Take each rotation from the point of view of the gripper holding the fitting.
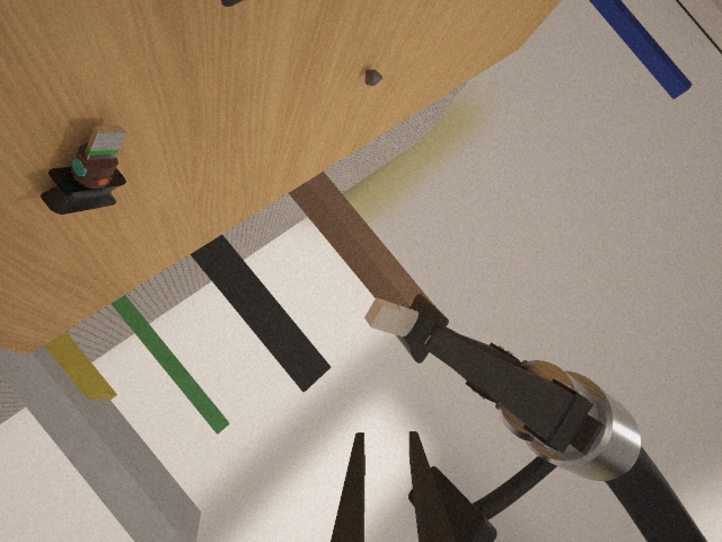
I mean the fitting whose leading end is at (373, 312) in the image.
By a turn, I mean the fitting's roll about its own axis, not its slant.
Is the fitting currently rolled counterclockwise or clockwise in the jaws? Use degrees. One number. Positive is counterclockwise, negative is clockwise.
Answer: +11.0
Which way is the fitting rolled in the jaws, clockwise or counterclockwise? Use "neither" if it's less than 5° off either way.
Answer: counterclockwise
